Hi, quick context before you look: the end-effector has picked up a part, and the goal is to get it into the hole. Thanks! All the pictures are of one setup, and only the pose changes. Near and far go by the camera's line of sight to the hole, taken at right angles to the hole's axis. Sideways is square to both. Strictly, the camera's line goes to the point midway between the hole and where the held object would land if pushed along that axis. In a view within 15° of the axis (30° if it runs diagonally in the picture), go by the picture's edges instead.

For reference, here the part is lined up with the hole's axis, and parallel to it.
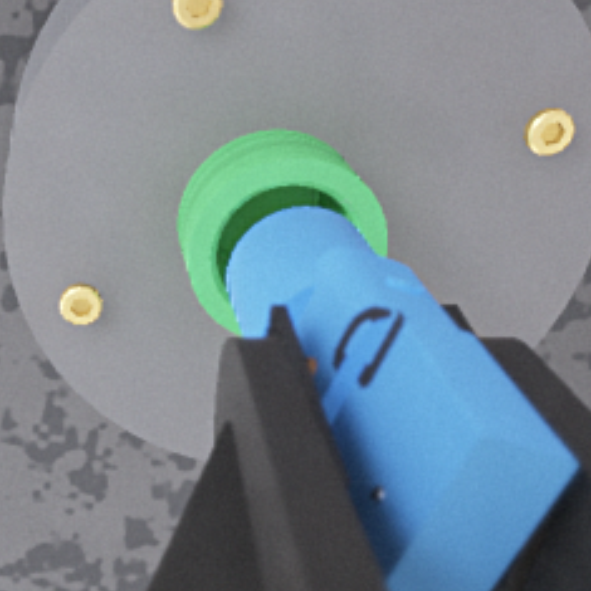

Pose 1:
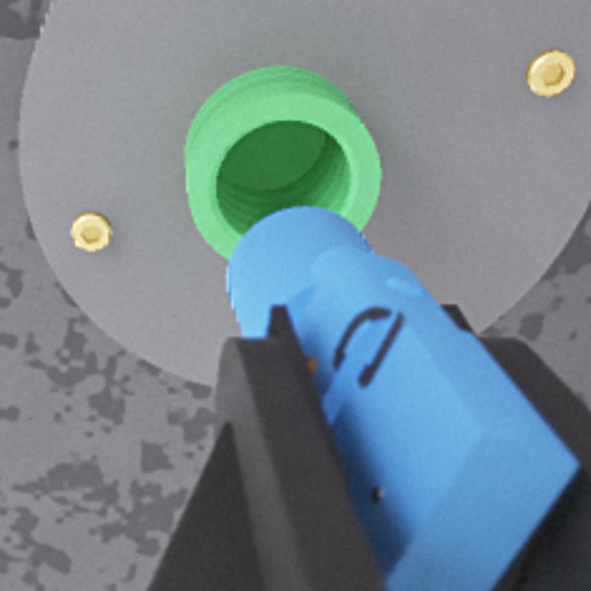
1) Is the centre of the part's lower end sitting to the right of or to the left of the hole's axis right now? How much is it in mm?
2 mm left
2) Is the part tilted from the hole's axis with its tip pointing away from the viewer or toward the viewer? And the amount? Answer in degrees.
2 degrees away
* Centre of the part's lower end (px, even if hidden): (291, 262)
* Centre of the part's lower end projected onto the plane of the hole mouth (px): (279, 221)
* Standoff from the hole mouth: 12 mm

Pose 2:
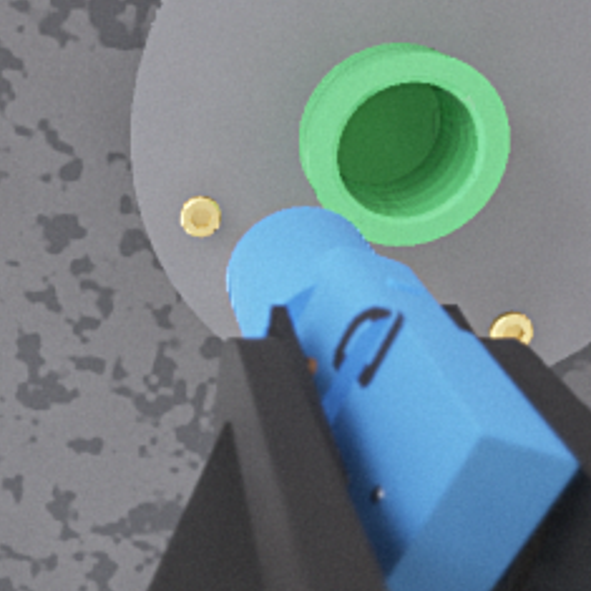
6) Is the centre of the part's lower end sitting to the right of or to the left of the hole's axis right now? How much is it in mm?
14 mm left
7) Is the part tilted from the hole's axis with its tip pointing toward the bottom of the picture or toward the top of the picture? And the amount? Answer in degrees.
5 degrees up
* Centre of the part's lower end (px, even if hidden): (291, 262)
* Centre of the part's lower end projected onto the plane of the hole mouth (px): (281, 234)
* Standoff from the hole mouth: 12 mm
